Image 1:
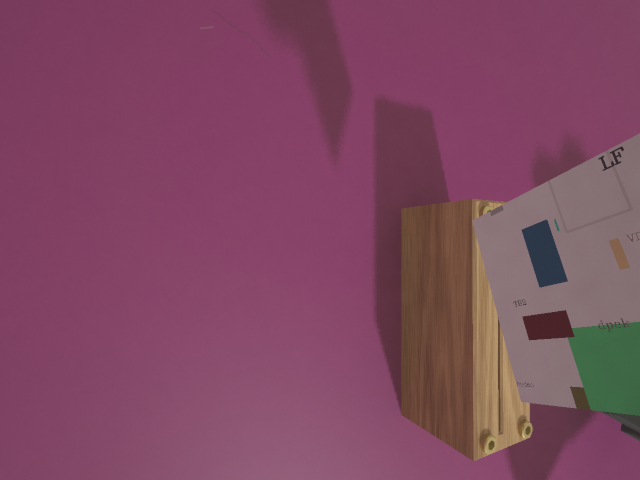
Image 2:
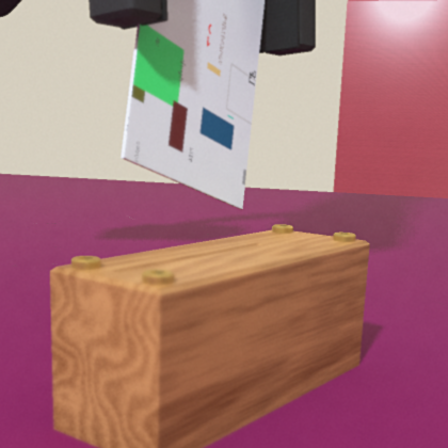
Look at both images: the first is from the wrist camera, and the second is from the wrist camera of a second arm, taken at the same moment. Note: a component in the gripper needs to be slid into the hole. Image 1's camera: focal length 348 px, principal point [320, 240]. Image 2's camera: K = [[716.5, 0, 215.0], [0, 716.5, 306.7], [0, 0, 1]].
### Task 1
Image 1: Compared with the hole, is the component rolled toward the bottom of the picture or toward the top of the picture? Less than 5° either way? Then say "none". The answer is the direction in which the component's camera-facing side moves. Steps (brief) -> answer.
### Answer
Across its leading end, its midline runs from [473, 224] to [520, 396]
Matched to the hole, that would run from [474, 224] to [520, 396]
So it's rolled about 0°
Answer: none

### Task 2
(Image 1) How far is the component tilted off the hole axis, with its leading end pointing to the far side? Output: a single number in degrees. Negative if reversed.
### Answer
13

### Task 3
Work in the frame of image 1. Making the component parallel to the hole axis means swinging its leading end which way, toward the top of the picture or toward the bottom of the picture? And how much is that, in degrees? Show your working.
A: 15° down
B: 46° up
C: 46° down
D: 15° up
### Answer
Leading end at [495, 304]
30 mm back along its center line: [598, 283]
If it were straight, that would be at [617, 324]
The difference has a component of 34.3 px toward the top of the picture
At about 4.44 px/mm, that's 34.3 / 4.44 = 7.7 mm
Its back end leans asin(7.7 / 30) = 15° that way, so its leading end points toward the bottom of the picture
Answer: D

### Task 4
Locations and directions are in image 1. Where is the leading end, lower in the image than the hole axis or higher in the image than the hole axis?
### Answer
higher

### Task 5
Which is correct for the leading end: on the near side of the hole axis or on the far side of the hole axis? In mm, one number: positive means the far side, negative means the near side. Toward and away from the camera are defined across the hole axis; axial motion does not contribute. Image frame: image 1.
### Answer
-27.4

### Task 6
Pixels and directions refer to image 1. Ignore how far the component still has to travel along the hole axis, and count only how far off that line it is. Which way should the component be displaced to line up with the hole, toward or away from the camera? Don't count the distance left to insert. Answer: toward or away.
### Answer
away
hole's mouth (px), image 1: [500, 357]
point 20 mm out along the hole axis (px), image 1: [559, 375]
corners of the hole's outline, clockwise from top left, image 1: [498, 285], [501, 285], [502, 429], [499, 430]
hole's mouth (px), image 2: [196, 255]
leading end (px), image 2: [188, 186]
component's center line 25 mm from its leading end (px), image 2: [197, 100]
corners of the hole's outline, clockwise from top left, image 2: [118, 270], [255, 243], [259, 244], [122, 271]
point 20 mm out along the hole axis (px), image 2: [199, 172]
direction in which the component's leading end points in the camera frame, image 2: [-0.11, 0.99, -0.08]
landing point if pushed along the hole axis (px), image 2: [187, 235]
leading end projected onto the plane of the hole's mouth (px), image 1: [457, 298]
